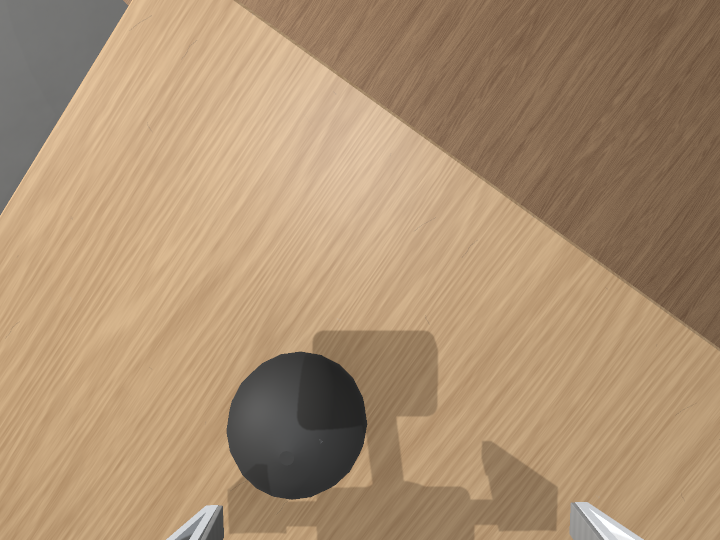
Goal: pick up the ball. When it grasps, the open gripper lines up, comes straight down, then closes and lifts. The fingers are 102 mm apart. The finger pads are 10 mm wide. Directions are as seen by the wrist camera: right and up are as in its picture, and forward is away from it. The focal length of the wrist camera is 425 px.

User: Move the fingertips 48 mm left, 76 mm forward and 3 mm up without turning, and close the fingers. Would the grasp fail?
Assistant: Yes.

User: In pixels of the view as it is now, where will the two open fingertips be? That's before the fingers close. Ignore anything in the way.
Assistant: [174, 420] and [389, 418]
